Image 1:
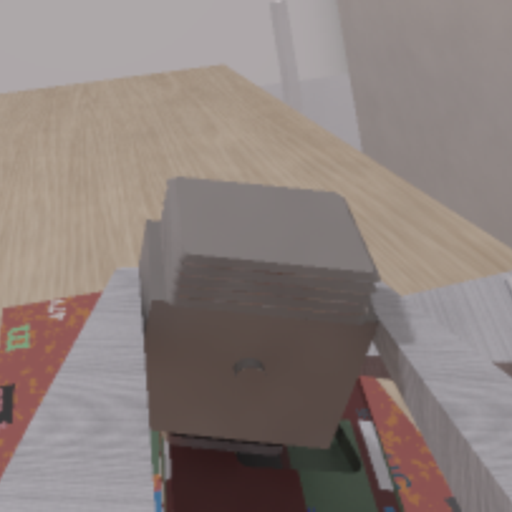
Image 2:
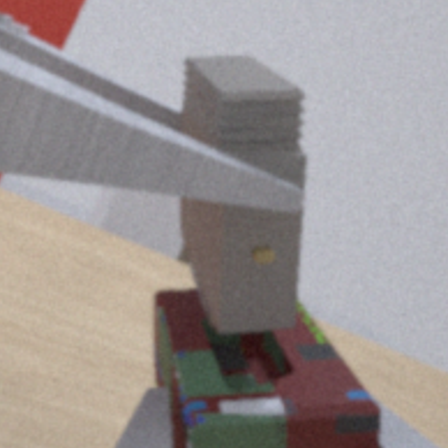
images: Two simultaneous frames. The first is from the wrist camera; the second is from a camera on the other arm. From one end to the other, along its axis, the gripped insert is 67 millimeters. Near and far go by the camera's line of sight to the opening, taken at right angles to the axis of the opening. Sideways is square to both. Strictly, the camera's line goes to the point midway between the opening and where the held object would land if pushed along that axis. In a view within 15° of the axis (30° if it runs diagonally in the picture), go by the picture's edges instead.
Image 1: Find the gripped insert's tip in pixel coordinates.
(215, 409)
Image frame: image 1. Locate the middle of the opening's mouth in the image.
(290, 424)
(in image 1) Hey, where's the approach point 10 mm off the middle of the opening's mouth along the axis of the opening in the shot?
(293, 400)
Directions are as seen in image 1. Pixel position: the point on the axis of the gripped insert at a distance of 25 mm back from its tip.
(233, 346)
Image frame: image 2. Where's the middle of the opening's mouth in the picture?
(247, 349)
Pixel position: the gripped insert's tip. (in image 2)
(228, 294)
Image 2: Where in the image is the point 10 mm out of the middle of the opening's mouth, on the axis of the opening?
(247, 312)
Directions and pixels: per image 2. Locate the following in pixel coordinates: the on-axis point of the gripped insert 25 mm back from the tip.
(231, 215)
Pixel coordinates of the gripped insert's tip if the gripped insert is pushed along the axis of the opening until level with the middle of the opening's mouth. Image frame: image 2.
(228, 308)
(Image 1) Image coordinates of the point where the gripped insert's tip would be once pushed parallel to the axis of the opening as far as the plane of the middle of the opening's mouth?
(215, 420)
